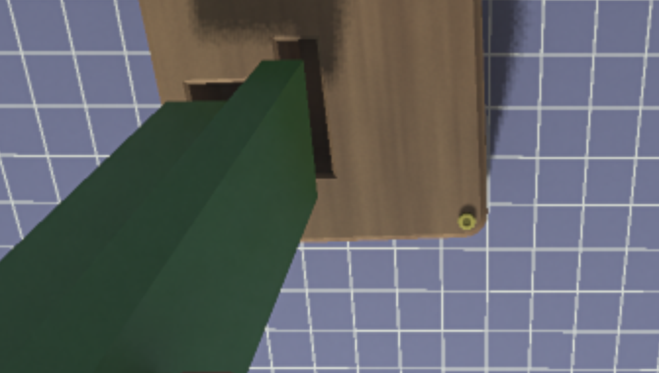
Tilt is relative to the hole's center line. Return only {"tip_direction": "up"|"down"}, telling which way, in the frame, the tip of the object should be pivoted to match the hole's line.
{"tip_direction": "down"}
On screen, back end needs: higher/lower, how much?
Higher, 3.0°
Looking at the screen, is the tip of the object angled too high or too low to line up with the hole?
Too high
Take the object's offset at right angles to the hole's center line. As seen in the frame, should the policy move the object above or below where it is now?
Above
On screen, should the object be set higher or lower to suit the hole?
higher
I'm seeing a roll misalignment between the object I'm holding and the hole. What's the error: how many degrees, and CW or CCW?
2.1° CW
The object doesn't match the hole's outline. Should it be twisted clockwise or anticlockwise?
anticlockwise
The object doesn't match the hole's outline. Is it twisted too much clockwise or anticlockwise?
clockwise
